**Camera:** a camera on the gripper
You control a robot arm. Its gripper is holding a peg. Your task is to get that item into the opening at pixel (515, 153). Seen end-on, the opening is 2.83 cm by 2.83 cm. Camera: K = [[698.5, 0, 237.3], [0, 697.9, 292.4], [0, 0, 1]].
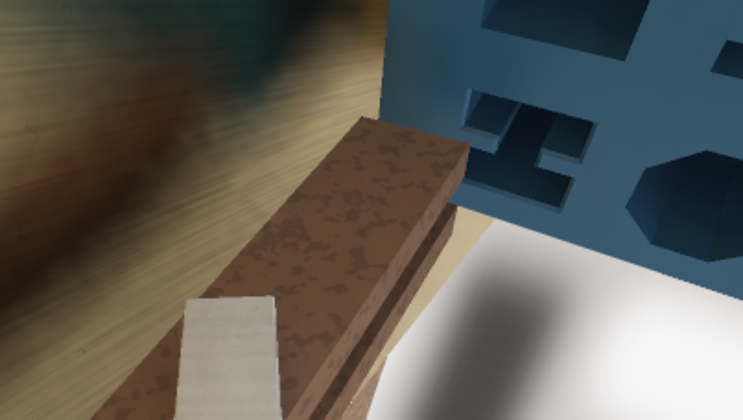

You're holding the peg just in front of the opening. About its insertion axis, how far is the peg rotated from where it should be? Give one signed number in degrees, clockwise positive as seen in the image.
-3°
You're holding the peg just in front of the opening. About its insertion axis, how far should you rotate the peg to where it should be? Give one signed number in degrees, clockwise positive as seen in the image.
+3°
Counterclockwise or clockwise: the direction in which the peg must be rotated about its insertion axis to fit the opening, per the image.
clockwise
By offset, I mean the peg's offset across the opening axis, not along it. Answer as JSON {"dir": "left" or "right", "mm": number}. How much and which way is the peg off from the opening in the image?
{"dir": "left", "mm": 19.8}
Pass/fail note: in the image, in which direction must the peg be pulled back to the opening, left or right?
Right
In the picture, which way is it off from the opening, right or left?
left
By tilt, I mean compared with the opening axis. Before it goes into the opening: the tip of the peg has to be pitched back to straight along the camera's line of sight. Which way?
Toward the lens
